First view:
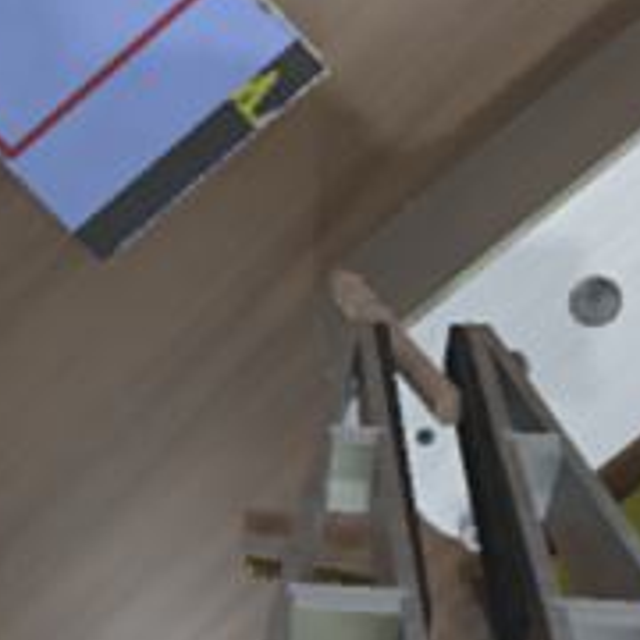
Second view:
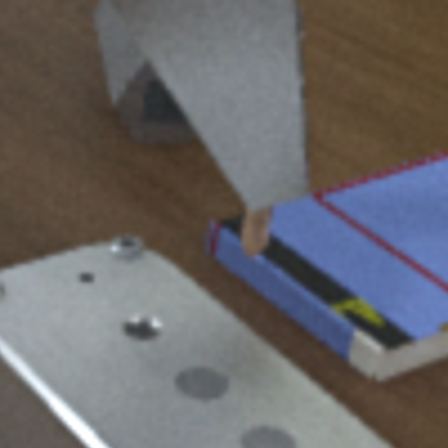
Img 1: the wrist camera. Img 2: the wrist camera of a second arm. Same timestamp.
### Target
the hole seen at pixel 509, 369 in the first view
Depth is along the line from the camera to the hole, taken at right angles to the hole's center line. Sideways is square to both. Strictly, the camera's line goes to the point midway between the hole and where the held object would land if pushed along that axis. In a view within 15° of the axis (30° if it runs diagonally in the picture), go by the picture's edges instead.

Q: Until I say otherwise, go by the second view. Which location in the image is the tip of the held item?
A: x=251, y=251
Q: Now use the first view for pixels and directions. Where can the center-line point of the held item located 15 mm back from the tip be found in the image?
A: x=394, y=343
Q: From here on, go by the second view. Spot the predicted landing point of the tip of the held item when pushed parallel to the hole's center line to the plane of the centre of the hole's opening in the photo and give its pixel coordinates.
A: x=251, y=254
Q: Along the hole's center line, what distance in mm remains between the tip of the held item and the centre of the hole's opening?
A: 1 mm
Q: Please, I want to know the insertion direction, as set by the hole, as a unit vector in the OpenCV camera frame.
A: [-0.02, 0.79, 0.61]
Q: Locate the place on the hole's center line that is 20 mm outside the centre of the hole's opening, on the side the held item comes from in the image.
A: x=154, y=216
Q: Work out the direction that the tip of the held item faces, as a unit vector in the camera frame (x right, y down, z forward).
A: [0.03, 0.57, 0.82]
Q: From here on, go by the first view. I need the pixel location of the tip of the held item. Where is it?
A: x=337, y=276
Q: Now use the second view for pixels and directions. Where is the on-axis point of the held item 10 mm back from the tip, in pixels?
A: x=259, y=210
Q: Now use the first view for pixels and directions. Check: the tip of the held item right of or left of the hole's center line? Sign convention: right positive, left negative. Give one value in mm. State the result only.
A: -17
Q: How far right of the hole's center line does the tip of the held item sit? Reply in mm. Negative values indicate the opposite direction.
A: -17
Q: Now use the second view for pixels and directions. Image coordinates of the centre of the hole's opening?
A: x=141, y=328
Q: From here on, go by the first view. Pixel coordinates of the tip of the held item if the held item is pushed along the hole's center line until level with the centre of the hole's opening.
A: x=336, y=274
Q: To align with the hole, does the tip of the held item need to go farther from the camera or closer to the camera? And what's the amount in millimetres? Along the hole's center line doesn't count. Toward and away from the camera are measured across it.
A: 24 mm farther
